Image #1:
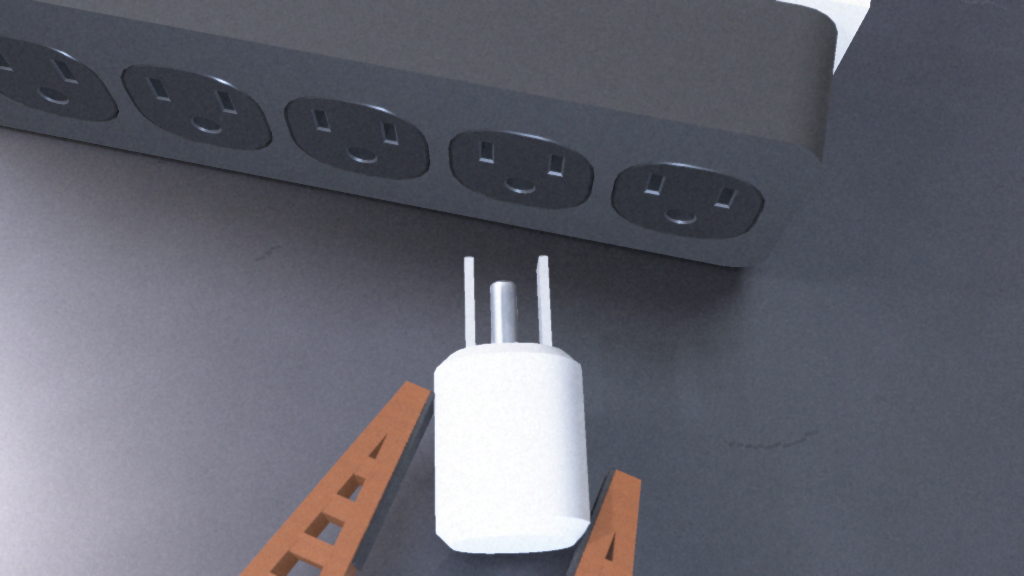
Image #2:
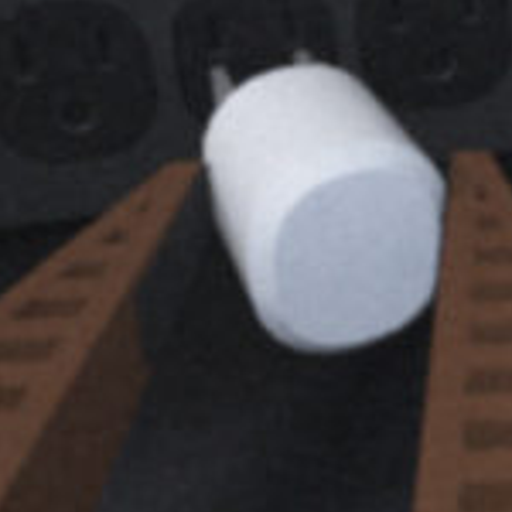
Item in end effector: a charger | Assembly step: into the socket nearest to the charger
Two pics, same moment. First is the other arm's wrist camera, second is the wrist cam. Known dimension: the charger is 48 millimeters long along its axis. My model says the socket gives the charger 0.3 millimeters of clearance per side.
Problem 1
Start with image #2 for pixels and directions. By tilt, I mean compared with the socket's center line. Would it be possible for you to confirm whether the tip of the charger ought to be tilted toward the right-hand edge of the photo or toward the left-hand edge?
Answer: It ought to be tilted toward the right-hand edge.
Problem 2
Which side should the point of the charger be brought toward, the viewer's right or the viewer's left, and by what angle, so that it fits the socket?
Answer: The viewer's right, 13.3°
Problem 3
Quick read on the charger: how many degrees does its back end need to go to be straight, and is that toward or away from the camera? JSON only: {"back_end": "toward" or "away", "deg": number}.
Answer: {"back_end": "away", "deg": 1.6}
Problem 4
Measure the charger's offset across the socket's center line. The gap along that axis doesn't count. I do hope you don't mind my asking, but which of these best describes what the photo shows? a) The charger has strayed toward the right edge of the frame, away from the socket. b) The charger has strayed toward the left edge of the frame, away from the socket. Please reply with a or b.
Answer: a
